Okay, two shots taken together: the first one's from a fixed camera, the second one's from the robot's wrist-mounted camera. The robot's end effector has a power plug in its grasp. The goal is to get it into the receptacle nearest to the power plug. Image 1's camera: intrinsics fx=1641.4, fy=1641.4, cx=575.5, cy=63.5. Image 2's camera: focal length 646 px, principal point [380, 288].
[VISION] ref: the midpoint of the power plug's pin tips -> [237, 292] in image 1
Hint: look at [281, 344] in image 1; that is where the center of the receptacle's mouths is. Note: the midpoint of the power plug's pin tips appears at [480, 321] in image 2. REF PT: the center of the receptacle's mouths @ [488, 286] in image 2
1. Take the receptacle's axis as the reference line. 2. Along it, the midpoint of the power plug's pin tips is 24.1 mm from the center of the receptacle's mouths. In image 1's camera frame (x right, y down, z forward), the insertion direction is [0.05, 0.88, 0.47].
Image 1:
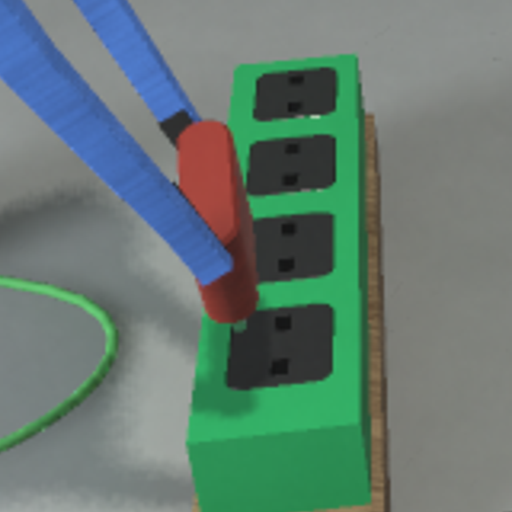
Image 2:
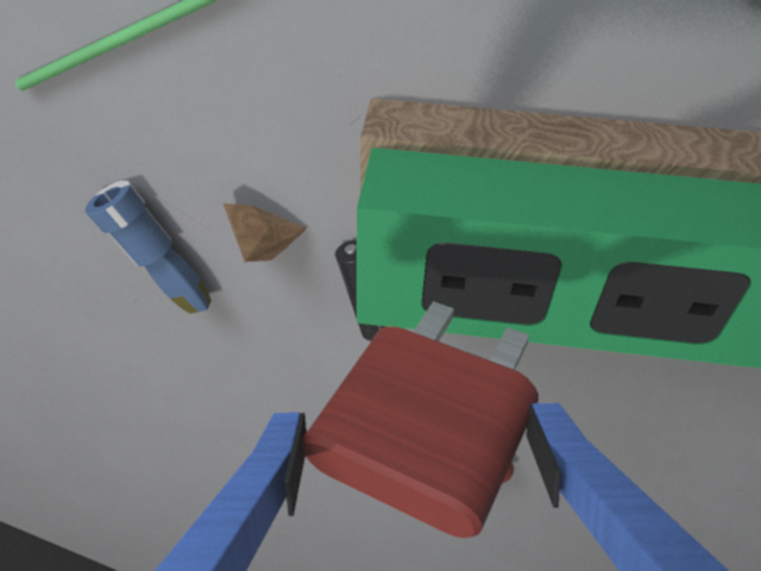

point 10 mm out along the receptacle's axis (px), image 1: [276, 319]
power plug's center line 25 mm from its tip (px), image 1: [224, 245]
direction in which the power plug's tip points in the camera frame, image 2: [0.47, -0.63, 0.62]
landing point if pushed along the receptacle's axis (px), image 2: [481, 262]
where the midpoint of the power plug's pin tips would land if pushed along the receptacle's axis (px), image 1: [249, 355]
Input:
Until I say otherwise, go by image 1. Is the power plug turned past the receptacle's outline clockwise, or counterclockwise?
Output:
counterclockwise
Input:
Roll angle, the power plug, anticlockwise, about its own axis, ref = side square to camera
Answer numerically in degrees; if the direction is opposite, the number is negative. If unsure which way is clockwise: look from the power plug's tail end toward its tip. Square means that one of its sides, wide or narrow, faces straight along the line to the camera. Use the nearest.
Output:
-9.0
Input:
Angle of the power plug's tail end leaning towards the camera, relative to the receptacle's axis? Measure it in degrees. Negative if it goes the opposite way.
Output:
20.7
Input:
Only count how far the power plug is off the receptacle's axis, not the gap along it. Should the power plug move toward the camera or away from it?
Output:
away
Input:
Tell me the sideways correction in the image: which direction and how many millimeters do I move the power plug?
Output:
Right, 10.2 mm
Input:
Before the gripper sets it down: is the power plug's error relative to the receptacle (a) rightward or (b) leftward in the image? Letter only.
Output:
b
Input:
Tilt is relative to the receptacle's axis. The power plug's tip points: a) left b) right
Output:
b
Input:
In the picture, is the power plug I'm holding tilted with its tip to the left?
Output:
No
